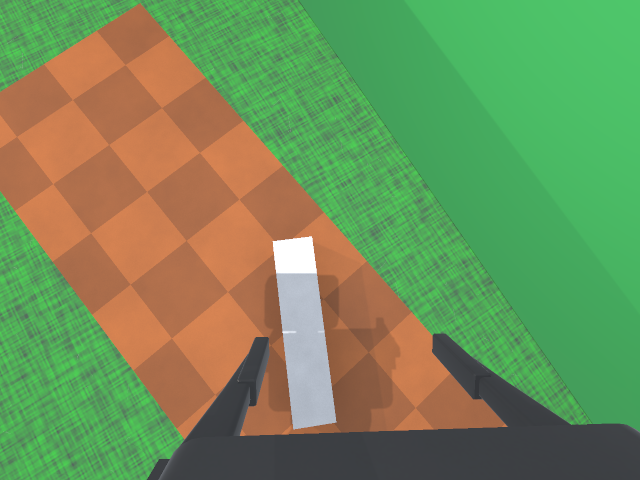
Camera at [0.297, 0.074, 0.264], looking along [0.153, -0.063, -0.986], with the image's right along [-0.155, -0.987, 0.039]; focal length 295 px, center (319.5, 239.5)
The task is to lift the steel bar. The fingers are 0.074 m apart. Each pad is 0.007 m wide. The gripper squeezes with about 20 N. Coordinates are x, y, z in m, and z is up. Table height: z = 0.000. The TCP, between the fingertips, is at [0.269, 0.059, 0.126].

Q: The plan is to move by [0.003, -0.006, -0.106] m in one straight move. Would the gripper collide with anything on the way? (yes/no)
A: yes
